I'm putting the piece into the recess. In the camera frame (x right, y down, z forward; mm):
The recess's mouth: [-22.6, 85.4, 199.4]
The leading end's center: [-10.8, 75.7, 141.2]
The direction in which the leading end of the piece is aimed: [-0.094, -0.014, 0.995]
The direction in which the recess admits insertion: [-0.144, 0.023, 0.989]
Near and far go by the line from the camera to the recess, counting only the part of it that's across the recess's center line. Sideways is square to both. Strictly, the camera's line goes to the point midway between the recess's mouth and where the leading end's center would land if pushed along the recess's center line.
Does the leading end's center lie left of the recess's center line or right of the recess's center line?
right
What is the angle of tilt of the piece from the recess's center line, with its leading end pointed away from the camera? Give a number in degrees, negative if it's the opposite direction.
-2
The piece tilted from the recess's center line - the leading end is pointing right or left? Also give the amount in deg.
right, 3 degrees
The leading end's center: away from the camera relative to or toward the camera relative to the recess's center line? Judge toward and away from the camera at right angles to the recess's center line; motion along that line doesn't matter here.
toward
